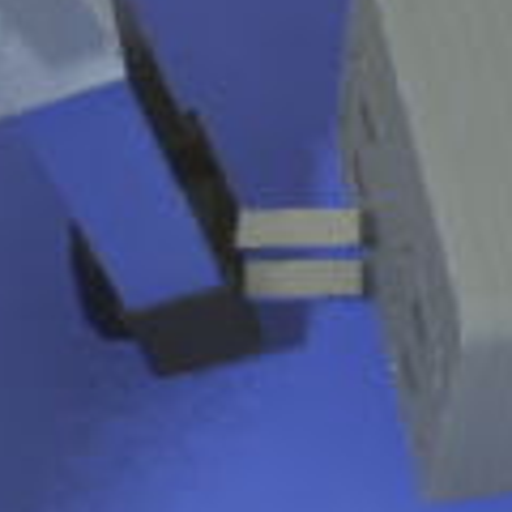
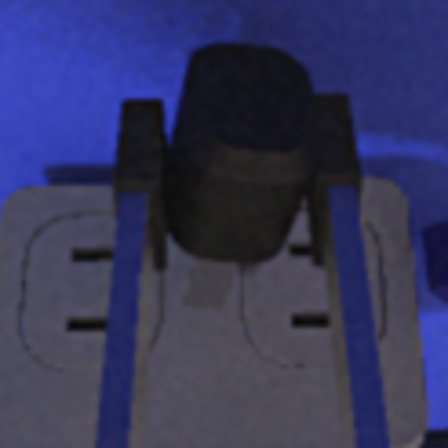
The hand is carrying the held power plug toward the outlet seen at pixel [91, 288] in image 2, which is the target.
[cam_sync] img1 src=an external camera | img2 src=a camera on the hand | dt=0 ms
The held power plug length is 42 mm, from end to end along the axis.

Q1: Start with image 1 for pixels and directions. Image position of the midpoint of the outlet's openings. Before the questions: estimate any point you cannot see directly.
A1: (413, 348)
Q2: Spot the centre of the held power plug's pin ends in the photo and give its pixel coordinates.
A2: (361, 254)
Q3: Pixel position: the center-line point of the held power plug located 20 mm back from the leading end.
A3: (226, 258)
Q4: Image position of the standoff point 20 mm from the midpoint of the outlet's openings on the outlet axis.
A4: (277, 366)
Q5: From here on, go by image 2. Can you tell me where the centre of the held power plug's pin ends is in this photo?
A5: (201, 270)
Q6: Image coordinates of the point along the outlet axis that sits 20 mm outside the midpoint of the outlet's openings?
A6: (74, 231)
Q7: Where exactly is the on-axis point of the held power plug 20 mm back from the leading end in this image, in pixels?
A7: (224, 196)
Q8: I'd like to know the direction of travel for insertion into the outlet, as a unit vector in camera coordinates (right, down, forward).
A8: [0.08, 0.59, 0.80]
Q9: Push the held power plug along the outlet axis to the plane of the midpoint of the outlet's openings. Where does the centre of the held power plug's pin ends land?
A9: (202, 281)
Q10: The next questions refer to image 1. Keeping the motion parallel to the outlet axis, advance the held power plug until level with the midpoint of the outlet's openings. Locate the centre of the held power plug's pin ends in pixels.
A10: (387, 251)
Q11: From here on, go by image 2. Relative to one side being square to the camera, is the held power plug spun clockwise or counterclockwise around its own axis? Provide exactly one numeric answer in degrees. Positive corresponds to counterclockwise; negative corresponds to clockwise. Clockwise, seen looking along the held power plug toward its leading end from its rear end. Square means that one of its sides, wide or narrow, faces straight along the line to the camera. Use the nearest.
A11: +15
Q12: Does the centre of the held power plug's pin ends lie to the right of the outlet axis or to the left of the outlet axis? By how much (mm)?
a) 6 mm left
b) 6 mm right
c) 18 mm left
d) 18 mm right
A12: d
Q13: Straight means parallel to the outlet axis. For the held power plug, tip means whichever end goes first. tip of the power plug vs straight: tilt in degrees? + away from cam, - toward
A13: -5°
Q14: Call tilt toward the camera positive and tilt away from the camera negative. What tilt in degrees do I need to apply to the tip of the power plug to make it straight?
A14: -5°
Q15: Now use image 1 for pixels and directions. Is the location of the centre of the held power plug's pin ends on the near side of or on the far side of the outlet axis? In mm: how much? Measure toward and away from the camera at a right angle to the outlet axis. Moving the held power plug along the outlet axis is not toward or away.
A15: far side, 11 mm
